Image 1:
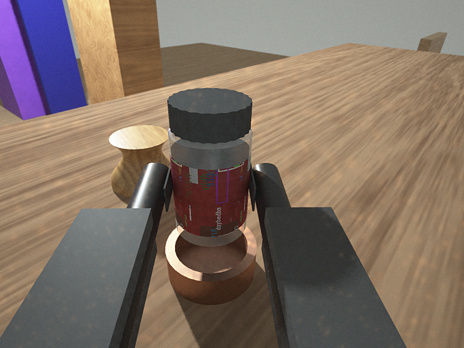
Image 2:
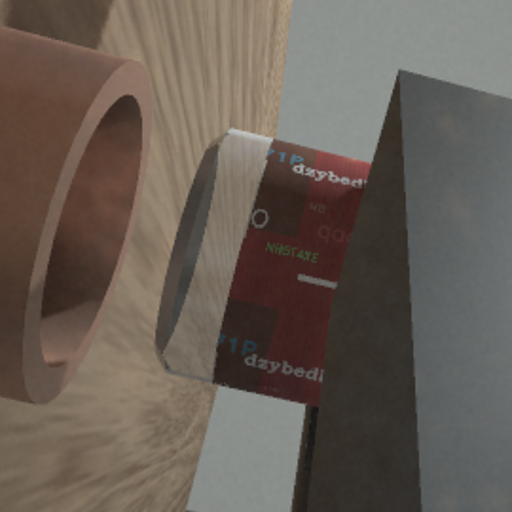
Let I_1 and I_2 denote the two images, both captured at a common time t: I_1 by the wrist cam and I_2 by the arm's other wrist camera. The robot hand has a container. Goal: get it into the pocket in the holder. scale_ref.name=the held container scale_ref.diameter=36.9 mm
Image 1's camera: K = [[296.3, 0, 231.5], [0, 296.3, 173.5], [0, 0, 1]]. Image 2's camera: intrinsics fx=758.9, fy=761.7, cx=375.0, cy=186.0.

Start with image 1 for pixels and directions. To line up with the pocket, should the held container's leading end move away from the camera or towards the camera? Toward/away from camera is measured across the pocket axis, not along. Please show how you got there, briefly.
Image 1: leading end at (211, 224), pocket at (211, 244)
Image 2: leading end at (189, 245), pocket at (98, 229)
Let g be the gap along the axis, d the offset away from image 1's camera, and s the offset to the right in image 1
s ≈ 0.1 mm
In image 1 it looks 10.3 mm out along the axis: 0.71 g + 0.7 d = 10.3
In image 2 it looks 12.9 mm out along the axis: 0.97 g + 0.19 d + 0.13 s = 12.9
Solving: g = 13.0 mm, d = 1.5 mm
Answer: towards
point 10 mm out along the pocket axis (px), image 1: (211, 230)
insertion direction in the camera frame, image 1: [-0.03, 0.85, 0.52]
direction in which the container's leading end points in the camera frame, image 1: [-0.03, 0.85, 0.52]
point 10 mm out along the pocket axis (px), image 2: (166, 245)
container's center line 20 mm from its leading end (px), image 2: (320, 276)
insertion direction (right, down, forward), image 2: [-0.97, -0.24, -0.10]
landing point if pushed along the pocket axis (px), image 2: (101, 225)
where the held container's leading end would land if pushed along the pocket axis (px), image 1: (211, 242)
